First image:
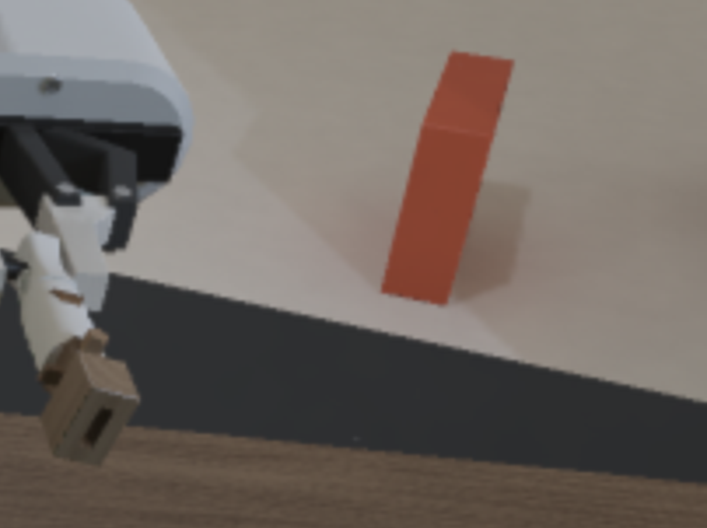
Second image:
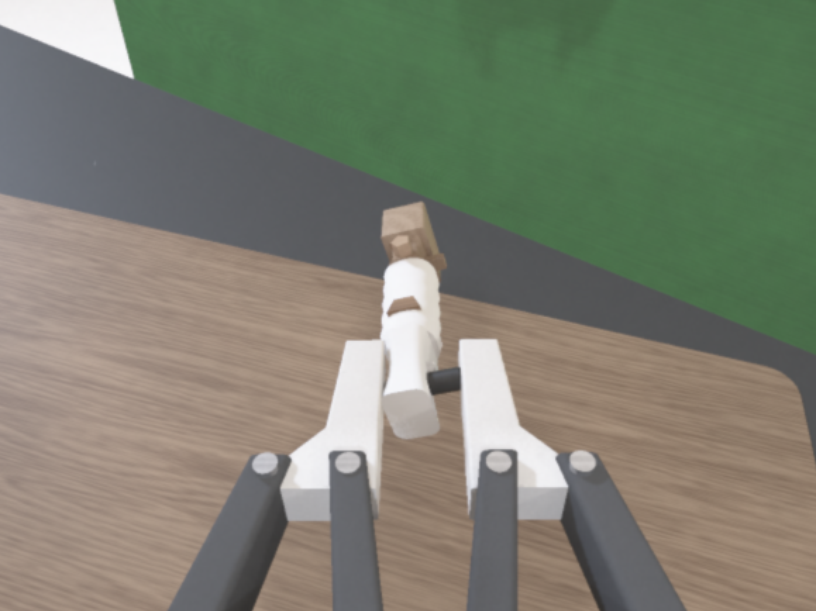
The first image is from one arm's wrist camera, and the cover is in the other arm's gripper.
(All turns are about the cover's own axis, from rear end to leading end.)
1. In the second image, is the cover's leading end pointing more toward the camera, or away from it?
Away

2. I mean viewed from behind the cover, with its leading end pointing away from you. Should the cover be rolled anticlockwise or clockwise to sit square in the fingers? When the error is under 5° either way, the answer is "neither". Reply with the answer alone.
Clockwise

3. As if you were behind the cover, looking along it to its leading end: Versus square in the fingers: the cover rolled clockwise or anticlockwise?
Anticlockwise
